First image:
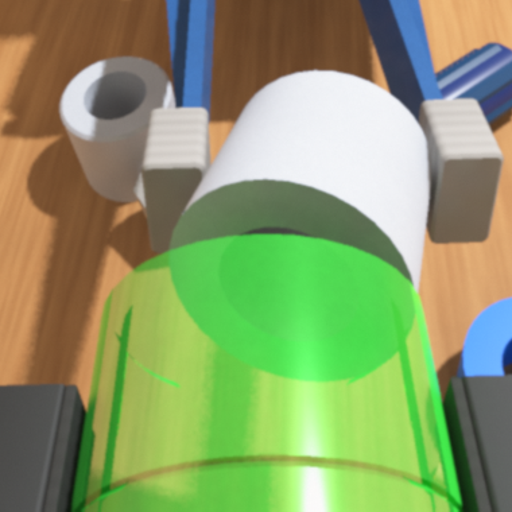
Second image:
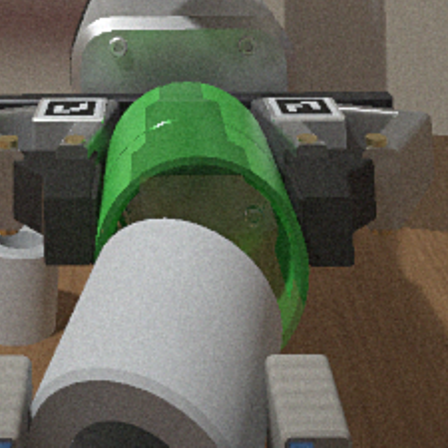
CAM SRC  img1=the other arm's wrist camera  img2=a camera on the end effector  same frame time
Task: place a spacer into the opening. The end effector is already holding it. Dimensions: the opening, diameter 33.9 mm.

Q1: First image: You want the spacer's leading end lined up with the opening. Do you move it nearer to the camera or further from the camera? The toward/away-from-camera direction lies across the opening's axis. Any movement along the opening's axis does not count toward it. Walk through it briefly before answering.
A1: The first image: leading end at (286, 286), opening at (262, 328)
The second image: leading end at (184, 307), opening at (201, 268)
Let g be the gap along the axis, d the offset away from the first image's camera, and s the offset to the right in the first image
s ≈ 3.3 mm
In the first image it looks 5.2 mm out along the axis: 0.88 g - 0.47 d + 0.01 s = 5.2
In the second image it looks 5.4 mm out along the axis: 0.42 g + 0.9 d - 0.1 s = 5.4
Solving: g = 7.4 mm, d = 2.9 mm
Answer: nearer
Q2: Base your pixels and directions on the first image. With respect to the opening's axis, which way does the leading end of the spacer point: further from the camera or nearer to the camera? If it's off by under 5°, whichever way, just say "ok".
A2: nearer
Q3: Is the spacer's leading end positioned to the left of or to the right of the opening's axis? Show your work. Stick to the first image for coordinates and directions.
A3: Leading end at (286, 286), opening at (262, 328)
Gap along the axis ≈ 7.4 mm
Pushed straight in, it lands at (289, 339)
Its miss has a component of 26.9 px to the right
Scale that way ≈ 8.09 px/mm
Offset = 26.9 / 8.09 = 3.3 mm
Answer: right
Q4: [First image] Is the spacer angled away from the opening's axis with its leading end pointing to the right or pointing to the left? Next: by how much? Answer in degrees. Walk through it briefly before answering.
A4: Leading end at (286, 286)
30 mm back along its center line: (329, 162)
If it were straight, that would be at (278, 119)
The difference has a component of 49.9 px to the right
At about 6.04 px/mm, that's 49.9 / 6.04 = 8.3 mm
Its rear end leans asin(8.3 / 30) = 16° that way, so its leading end points to the left
Answer: left, 16°
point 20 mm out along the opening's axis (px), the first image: (259, 195)
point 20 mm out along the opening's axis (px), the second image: (208, 330)
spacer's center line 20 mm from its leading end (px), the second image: (153, 409)
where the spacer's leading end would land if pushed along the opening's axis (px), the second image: (182, 285)
